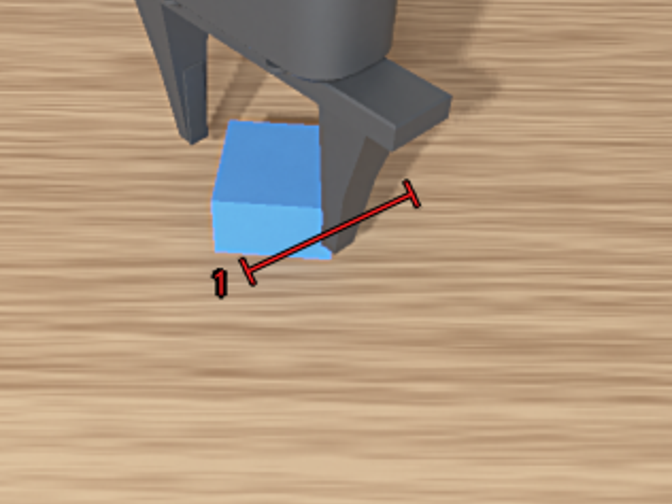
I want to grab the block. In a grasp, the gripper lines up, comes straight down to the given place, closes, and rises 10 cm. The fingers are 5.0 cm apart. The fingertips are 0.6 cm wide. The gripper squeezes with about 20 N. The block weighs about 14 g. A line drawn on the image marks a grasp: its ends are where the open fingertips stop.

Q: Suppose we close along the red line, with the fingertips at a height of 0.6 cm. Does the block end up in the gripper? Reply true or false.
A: false
